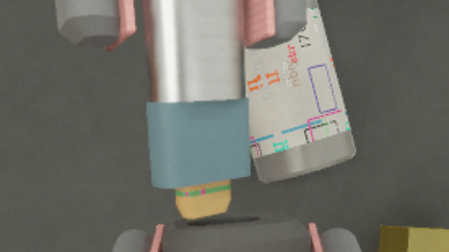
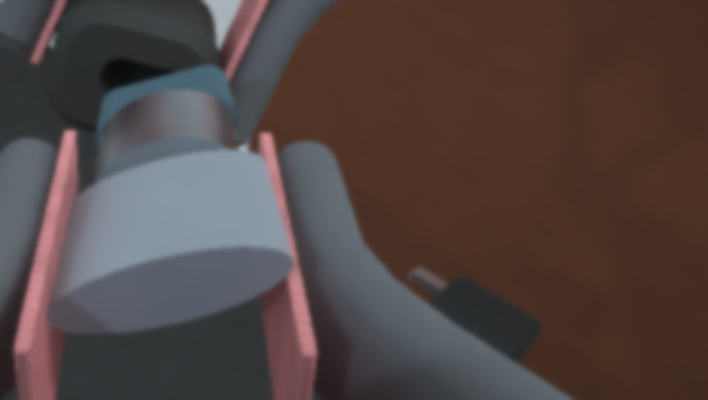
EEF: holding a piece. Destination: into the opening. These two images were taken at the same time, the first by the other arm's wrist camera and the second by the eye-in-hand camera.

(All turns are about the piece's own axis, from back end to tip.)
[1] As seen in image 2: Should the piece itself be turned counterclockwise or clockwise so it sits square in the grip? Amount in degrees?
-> 16.1° clockwise
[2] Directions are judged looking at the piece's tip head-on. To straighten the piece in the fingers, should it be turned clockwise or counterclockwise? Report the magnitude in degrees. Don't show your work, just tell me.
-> 16.1° counterclockwise
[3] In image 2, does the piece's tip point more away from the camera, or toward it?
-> Away
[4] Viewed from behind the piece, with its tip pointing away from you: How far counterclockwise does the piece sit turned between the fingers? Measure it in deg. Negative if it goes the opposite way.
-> +16.1
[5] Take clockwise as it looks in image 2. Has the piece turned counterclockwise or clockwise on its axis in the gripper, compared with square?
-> Counterclockwise
